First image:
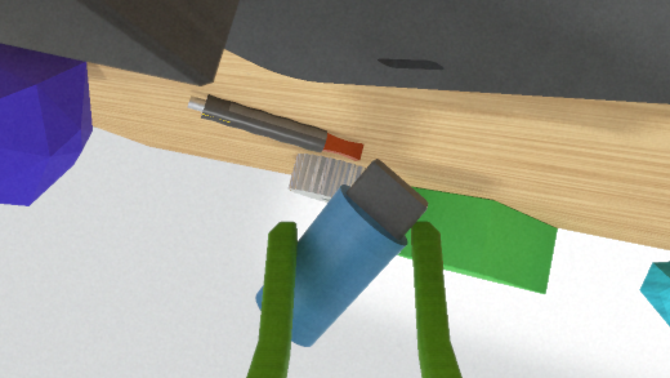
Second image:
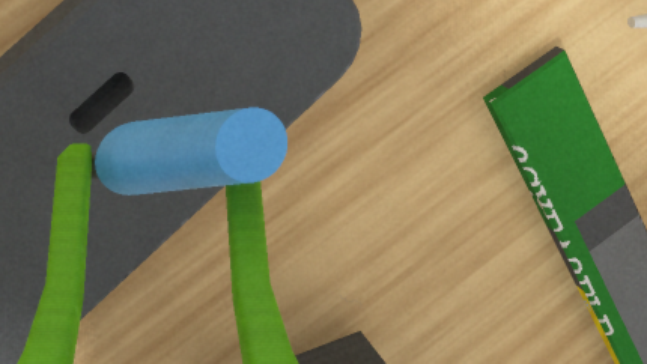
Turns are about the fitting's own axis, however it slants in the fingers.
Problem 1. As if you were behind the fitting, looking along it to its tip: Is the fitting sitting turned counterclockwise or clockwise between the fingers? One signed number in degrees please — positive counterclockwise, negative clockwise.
15
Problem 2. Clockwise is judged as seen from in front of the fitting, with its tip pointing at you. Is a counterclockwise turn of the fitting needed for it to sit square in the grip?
yes
